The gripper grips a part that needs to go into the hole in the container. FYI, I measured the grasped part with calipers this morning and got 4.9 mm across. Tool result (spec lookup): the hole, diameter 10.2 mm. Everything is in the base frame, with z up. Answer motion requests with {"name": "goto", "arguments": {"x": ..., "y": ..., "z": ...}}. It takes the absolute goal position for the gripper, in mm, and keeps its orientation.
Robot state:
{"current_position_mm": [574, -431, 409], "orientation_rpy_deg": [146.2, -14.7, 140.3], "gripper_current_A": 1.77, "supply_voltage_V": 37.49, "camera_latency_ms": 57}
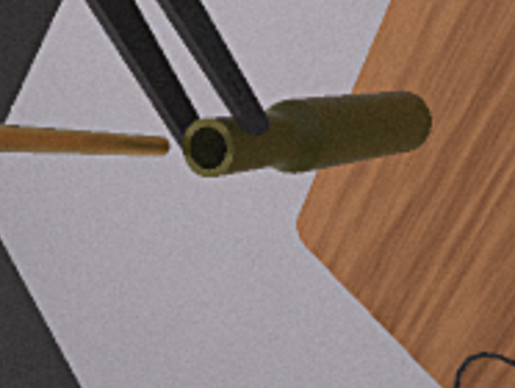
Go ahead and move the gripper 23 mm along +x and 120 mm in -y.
{"name": "goto", "arguments": {"x": 597, "y": -551, "z": 409}}
